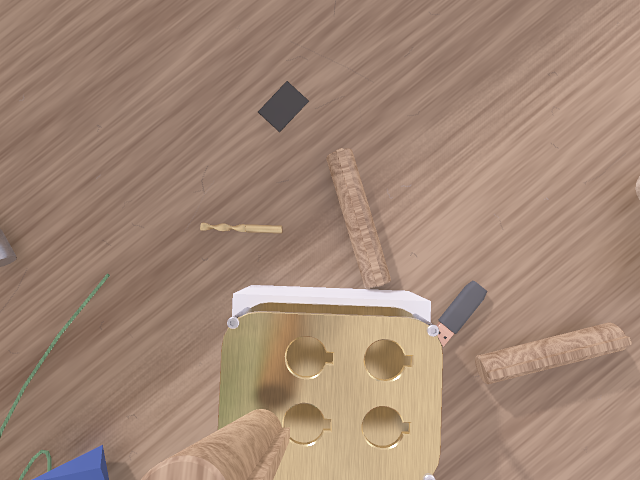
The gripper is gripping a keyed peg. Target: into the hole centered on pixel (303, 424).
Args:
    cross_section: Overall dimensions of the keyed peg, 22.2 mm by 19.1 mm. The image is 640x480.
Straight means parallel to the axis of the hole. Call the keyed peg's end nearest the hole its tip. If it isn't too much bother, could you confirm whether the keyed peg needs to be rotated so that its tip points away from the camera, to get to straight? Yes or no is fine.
No

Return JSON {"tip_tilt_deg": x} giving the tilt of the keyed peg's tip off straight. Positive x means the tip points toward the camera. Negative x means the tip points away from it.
{"tip_tilt_deg": -18}

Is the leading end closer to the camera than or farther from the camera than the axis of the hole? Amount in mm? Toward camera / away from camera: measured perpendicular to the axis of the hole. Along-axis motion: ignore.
closer, 0.6 mm

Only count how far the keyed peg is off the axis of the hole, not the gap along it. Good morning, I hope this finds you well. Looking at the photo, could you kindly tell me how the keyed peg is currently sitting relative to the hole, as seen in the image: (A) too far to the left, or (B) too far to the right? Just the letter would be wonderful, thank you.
A

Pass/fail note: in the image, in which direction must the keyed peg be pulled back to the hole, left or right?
Right
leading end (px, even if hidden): (260, 433)
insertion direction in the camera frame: [0.01, 0.03, 1.00]
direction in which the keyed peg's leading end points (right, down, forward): [-0.01, 0.35, 0.94]
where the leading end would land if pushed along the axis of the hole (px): (266, 414)
